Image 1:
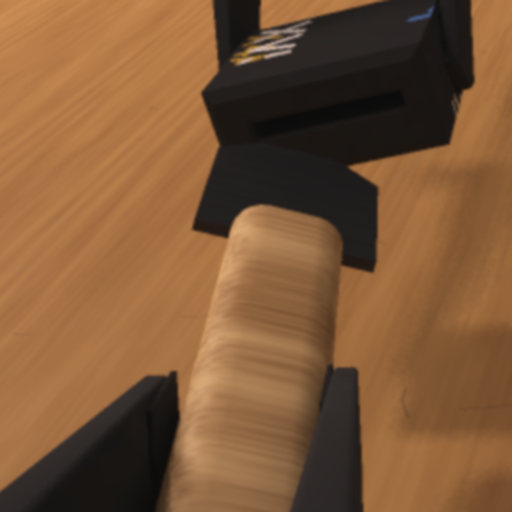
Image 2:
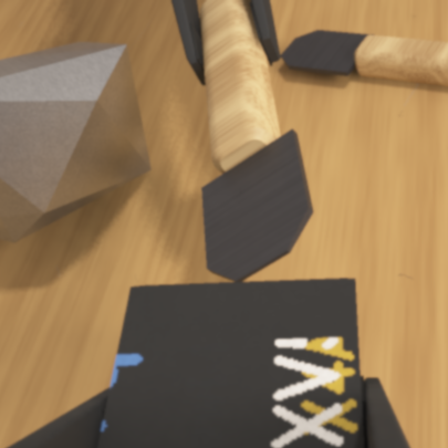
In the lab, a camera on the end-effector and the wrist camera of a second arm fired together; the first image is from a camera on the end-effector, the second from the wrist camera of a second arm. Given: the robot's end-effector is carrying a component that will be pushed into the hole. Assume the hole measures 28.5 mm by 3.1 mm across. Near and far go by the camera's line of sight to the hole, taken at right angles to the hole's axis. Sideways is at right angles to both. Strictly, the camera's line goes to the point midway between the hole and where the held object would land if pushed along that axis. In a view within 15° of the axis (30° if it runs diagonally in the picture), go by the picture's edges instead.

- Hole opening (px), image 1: (327, 115)
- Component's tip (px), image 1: (300, 154)
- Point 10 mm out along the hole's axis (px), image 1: (316, 136)
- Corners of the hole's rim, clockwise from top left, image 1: (251, 124), (400, 91), (405, 107), (256, 140)
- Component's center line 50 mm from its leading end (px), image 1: (276, 291)
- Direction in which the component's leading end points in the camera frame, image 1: [-0.03, -0.38, 0.92]
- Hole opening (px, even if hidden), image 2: (242, 304)
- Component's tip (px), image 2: (262, 267)
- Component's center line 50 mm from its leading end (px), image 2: (244, 126)
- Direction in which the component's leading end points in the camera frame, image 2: [0.17, 0.71, -0.68]
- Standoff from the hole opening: 1.16 cm
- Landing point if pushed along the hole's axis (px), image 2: (260, 310)
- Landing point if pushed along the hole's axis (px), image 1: (313, 129)
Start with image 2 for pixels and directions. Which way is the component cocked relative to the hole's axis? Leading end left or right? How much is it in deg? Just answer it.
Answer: Right, 7.6°
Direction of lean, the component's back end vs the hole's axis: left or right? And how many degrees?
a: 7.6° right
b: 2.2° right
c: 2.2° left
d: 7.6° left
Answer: d
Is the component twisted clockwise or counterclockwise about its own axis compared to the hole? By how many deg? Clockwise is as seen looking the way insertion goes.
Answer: Clockwise, 31.2°
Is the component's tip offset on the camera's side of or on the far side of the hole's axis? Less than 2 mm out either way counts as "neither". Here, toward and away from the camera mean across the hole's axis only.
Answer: neither
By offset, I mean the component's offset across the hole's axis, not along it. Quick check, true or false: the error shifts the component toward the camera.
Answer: False
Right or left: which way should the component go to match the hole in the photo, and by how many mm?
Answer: Left, 3.5 mm
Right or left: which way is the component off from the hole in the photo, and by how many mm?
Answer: Right, 3.5 mm
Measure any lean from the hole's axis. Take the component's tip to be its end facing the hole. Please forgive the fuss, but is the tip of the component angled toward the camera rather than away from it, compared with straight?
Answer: Yes
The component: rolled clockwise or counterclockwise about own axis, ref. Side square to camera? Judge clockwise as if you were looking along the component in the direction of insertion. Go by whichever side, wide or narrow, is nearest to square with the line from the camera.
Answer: Clockwise
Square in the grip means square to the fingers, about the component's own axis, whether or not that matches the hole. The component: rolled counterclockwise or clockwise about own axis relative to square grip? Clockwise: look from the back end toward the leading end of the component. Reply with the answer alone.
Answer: Clockwise
